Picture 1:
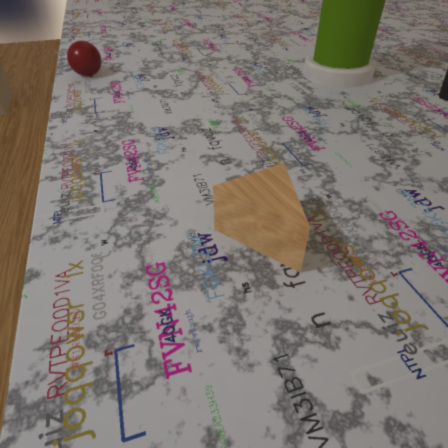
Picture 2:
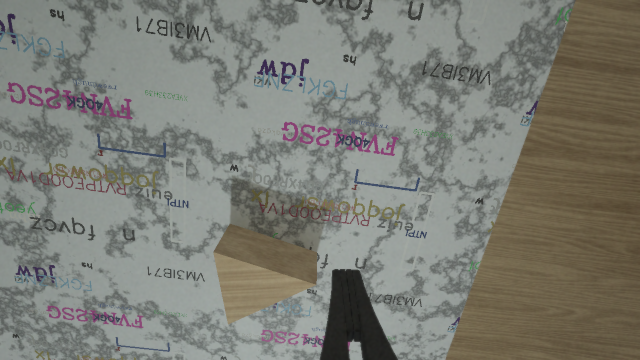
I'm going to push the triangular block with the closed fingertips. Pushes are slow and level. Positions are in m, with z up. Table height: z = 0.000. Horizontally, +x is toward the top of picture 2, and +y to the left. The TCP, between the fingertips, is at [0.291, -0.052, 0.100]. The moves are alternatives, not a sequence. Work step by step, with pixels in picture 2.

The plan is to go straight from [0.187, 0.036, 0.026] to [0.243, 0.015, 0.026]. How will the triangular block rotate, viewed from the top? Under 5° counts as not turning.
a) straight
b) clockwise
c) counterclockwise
Center of mass: [258, 270]
Path: [207, 334] to [230, 266]
Looking along the push, its line passes 0.018 m left of the center of mass.
Pushing on the left turns it clockwise.
Answer: b

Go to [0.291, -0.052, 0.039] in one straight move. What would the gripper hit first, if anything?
Path of the gripper's tip: [345, 273] to [337, 205]
Height above the table: 0.100 m to 0.039 m
Nothing is in the way.
Answer: Nothing

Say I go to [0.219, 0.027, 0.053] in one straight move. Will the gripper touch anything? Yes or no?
Path of the gripper's tip: [345, 273] to [201, 328]
Height above the table: 0.100 m to 0.053 m
Nothing is in the way.
Answer: No

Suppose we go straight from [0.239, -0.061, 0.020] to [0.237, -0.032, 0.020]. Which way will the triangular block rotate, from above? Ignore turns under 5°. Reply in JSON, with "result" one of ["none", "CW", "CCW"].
Center of mass: [258, 270]
Path: [347, 267] to [303, 269]
The line of the push goes through the center of mass.
That leaves almost no lever to turn it.
Answer: {"result": "none"}

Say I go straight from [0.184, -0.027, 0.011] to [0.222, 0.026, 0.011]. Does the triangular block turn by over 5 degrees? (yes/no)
Center of mass: [258, 270]
Path: [299, 322] to [223, 279]
Looking along the push, its line passes 0.026 m left of the center of mass.
Pushing on the left turns it clockwise.
Answer: yes

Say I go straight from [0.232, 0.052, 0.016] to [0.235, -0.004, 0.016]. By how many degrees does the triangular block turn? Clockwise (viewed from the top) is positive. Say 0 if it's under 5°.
Center of mass: [258, 270]
Path: [181, 272] to [263, 267]
The line of the push goes through the center of mass.
That leaves almost no lever to turn it.
Answer: 0

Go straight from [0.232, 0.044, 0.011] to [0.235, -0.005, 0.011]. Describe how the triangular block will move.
Center of mass: [258, 270]
Path: [196, 267] to [265, 263]
The line of the push goes through the center of mass.
That leaves almost no lever to turn it.
Answer: It slides along with almost no turn.
